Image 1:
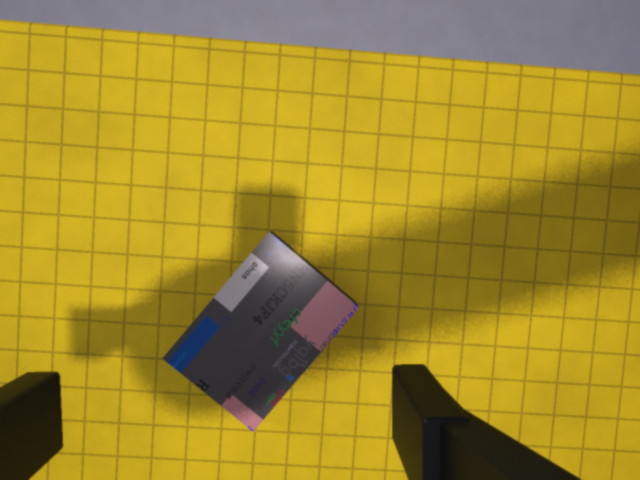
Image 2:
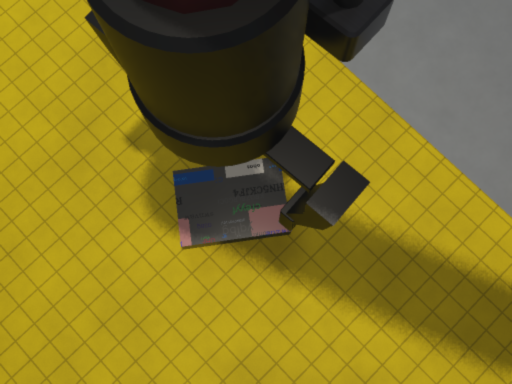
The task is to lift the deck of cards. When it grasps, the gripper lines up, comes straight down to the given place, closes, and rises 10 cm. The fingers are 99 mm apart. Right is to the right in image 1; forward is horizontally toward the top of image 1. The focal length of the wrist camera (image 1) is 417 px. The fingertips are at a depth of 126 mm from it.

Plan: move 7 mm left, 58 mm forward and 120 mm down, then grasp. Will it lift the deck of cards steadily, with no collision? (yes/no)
no

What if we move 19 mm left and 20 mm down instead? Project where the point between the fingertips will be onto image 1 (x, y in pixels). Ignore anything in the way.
(184, 381)

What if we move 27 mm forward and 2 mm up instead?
(226, 321)
